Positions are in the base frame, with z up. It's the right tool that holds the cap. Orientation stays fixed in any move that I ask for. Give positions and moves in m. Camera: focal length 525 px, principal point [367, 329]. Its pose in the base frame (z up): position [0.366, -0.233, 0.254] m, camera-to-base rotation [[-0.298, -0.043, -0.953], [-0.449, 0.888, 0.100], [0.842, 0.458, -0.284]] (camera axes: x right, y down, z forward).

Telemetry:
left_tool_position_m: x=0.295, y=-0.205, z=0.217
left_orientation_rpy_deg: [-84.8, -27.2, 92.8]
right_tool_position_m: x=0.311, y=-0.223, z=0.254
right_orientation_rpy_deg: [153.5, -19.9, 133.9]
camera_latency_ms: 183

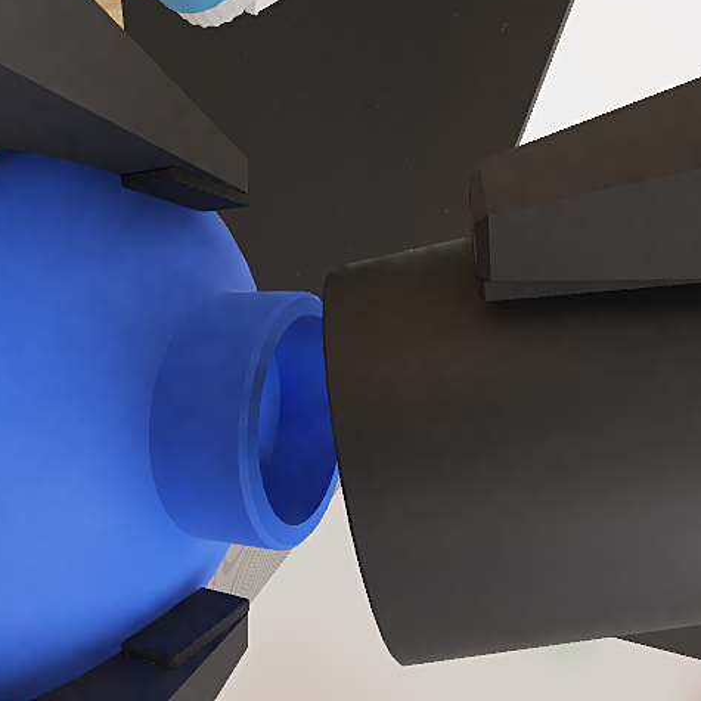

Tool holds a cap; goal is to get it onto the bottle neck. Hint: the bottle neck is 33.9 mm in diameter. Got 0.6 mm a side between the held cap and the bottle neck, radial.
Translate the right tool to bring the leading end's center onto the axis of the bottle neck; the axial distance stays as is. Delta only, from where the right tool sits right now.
x=-0.011, y=-0.001, z=-0.001
